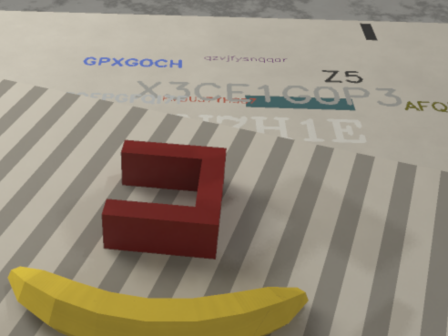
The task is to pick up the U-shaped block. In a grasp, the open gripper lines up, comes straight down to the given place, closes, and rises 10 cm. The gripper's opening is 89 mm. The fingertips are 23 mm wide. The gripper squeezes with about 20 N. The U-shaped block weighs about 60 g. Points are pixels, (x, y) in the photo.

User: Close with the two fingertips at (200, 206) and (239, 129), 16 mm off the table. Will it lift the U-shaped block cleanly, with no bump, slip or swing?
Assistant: No.
